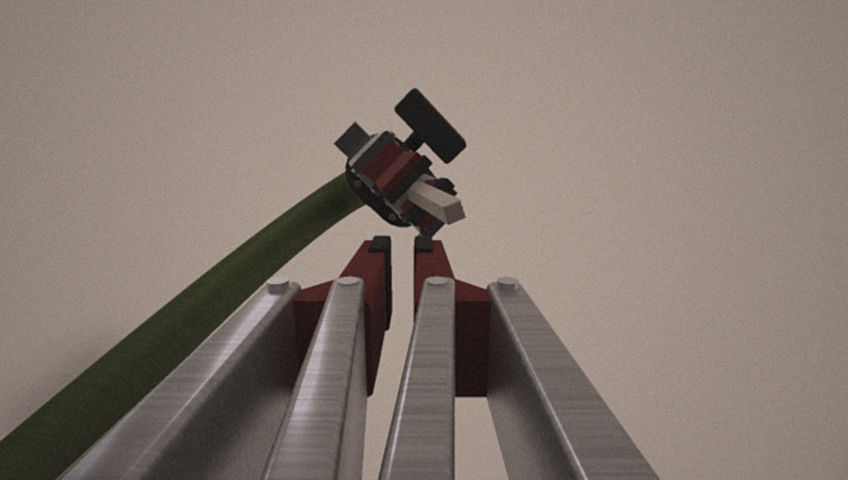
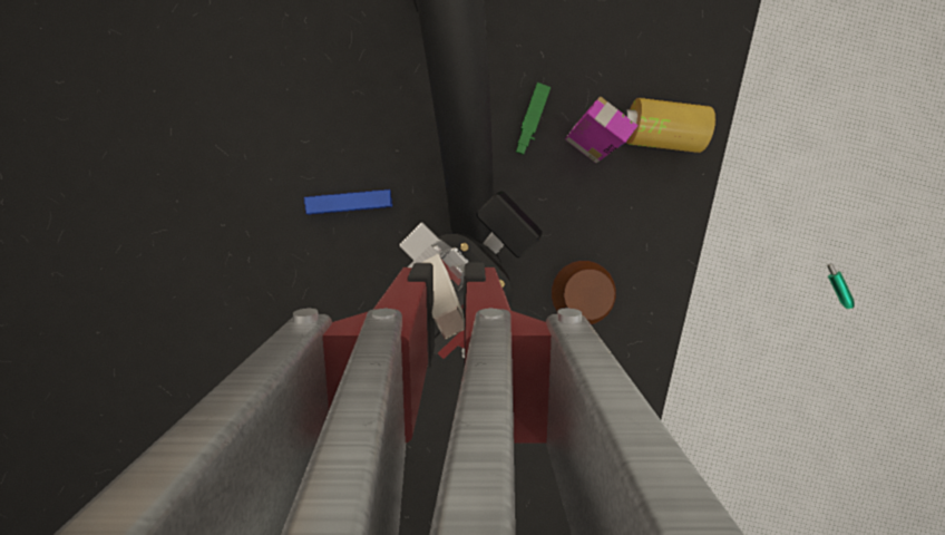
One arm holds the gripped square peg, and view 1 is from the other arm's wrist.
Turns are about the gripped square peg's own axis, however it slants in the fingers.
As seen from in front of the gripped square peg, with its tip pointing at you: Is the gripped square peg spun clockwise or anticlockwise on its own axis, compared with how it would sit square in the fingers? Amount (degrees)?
25° clockwise
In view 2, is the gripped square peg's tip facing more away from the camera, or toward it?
away
